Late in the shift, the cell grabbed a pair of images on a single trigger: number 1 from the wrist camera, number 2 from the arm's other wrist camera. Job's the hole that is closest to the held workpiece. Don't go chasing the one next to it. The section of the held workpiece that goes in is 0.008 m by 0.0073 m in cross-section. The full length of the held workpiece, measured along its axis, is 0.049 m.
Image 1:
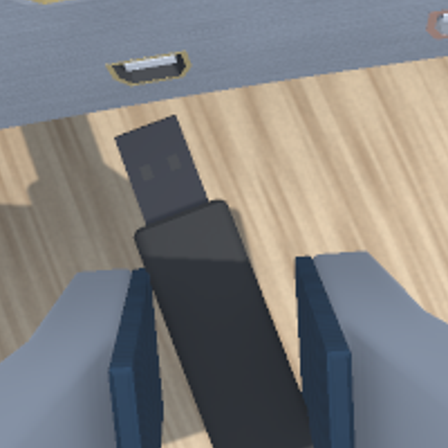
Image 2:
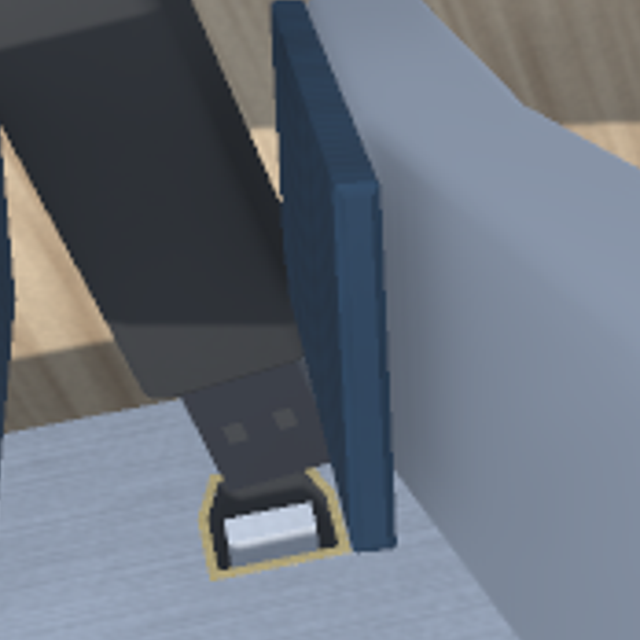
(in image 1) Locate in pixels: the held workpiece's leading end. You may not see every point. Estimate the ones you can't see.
[146, 133]
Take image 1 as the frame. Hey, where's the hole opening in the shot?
[151, 69]
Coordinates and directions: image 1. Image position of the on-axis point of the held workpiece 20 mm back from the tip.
[203, 283]
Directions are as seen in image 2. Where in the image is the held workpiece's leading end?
[280, 438]
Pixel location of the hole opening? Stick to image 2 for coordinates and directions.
[268, 515]
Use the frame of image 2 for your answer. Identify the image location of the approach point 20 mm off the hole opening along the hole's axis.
[242, 319]
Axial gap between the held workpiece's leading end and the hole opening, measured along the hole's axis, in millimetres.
8.3 mm
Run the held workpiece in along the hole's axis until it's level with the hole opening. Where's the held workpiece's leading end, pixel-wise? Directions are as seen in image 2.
[290, 515]
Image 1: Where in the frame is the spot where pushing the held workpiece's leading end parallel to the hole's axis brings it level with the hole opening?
[139, 71]
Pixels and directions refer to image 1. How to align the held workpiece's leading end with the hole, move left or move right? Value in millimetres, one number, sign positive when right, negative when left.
1.6
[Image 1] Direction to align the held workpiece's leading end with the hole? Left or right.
Right
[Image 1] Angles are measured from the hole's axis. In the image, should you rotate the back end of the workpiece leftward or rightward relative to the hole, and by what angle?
Leftward, 13°
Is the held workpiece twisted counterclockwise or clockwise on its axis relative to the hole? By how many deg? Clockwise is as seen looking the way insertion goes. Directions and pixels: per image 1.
5° clockwise
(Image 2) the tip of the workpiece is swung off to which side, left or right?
right
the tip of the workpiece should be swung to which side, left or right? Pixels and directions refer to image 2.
left
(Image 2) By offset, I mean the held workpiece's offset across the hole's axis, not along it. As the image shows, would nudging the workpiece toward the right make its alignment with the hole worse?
Yes
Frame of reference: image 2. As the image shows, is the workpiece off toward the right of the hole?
Yes
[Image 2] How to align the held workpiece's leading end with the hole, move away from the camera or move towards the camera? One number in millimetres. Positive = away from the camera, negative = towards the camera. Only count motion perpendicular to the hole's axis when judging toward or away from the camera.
0.3
